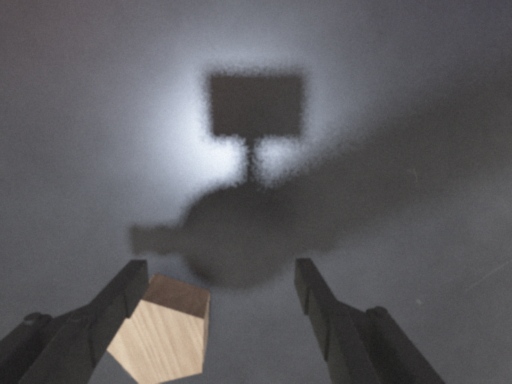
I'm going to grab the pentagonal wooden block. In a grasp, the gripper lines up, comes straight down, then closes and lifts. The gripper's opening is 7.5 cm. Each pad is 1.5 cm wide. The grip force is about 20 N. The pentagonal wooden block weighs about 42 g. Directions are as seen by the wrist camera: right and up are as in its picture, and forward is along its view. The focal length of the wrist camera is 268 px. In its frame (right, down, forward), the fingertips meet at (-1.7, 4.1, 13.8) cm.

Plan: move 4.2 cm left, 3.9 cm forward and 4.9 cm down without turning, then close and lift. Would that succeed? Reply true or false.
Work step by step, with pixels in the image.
Open fingertips: (108, 329) and (223, 327)
Their height above the table: 1.0 cm
Way in: clear.
The fingers overlap it by 1.9 cm from their tips.
Width at the pads: 5.8 cm
Once gripped, the pads press on it head-on.
Weight: about 42 g
Center of mass: (164, 328), 0.4 cm horizontally from the middle of where it's gripped
The pads can hold that.
Answer: true
